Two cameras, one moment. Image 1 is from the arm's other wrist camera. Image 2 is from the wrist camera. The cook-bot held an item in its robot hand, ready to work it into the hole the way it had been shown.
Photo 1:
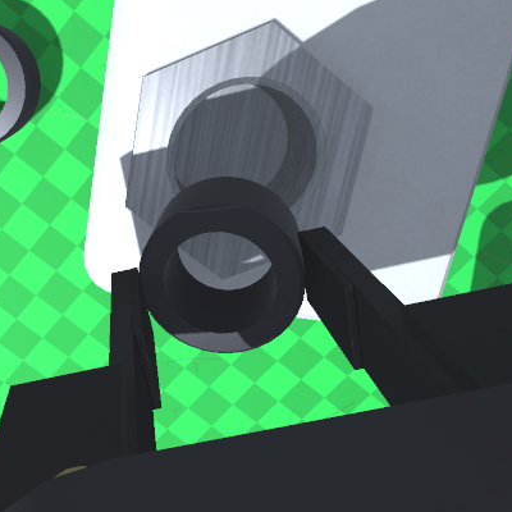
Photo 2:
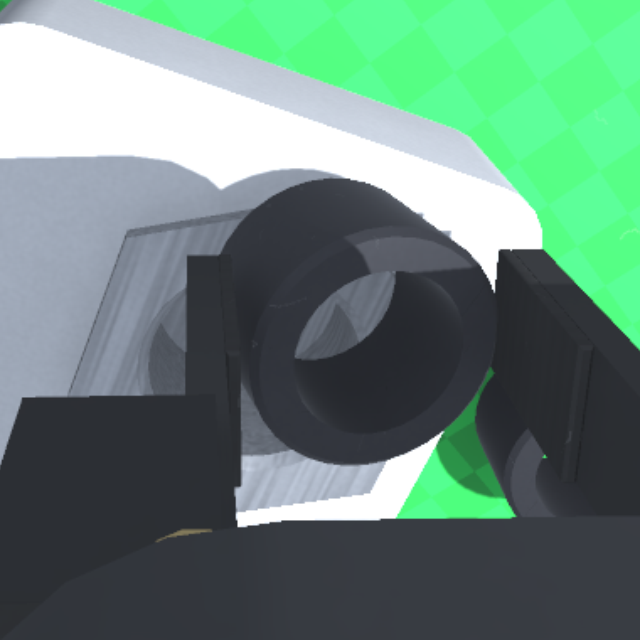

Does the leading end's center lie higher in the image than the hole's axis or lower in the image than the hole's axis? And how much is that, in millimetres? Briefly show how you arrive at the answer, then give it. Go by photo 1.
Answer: Leading end at (225, 246), hole at (245, 158)
Gap along the axis ≈ 5.1 mm
Pushed straight in, it lands at (221, 238)
Its miss has a component of 79.5 px toward the bottom of the picture
Scale that way ≈ 5.17 px/mm
Offset = 79.5 / 5.17 = 15.4 mm
=> 15.4 mm lower

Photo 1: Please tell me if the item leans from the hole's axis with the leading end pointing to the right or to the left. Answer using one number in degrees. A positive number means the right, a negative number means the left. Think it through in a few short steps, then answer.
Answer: Leading end at (225, 246)
10 mm back along its center line: (221, 268)
If it were straight, that would be at (235, 263)
The difference has a component of 12.8 px to the left
At about 5.94 px/mm, that's 12.8 / 5.94 = 2.2 mm
Its rear end leans asin(2.2 / 10) = 13° that way, so its leading end points to the right
=> 13

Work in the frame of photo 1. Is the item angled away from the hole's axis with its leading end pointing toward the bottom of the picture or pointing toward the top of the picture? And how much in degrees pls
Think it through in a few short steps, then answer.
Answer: Leading end at (225, 246)
10 mm back along its center line: (221, 268)
If it were straight, that would be at (235, 263)
The difference has a component of 5.0 px toward the bottom of the picture
At about 5.59 px/mm, that's 5.0 / 5.59 = 0.9 mm
Its rear end leans asin(0.9 / 10) = 5° that way, so its leading end points toward the top of the picture
=> 5° up

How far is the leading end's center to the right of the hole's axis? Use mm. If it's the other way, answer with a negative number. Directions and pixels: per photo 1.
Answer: -3.6
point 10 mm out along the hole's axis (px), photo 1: (257, 168)
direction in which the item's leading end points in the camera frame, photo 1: [0.24, -0.36, 0.90]
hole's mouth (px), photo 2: (255, 373)
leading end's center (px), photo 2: (321, 289)
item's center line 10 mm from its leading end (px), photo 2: (355, 327)
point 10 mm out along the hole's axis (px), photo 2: (260, 418)
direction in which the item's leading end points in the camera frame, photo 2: [-0.22, -0.35, 0.91]
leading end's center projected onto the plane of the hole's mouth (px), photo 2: (316, 270)

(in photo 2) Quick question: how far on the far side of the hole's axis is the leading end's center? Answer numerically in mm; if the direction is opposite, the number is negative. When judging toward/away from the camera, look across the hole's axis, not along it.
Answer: -12.6
